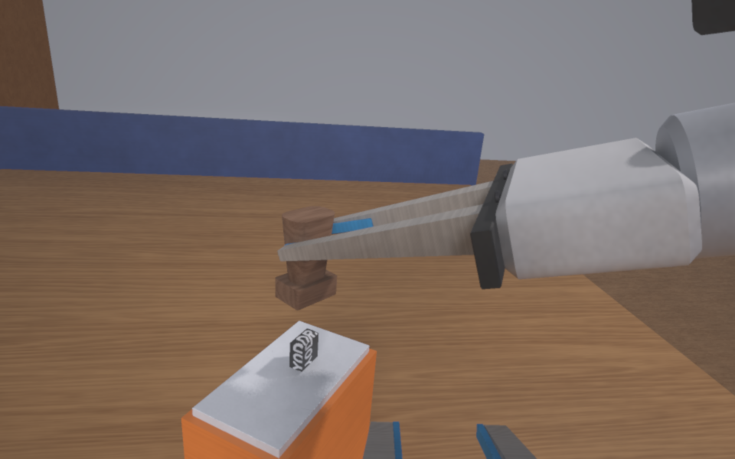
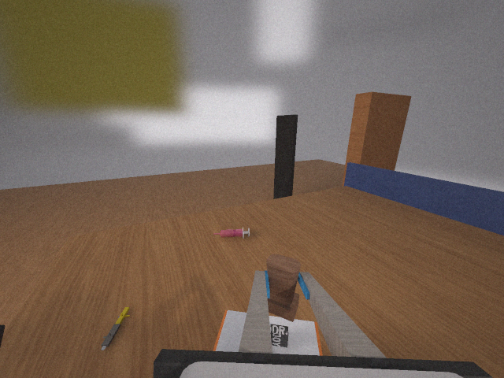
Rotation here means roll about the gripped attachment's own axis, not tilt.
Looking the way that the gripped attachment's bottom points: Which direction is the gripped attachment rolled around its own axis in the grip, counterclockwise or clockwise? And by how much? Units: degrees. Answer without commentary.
Clockwise, 23°

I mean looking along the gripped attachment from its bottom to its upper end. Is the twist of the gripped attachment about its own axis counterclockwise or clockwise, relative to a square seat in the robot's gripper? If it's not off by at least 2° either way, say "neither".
Counterclockwise
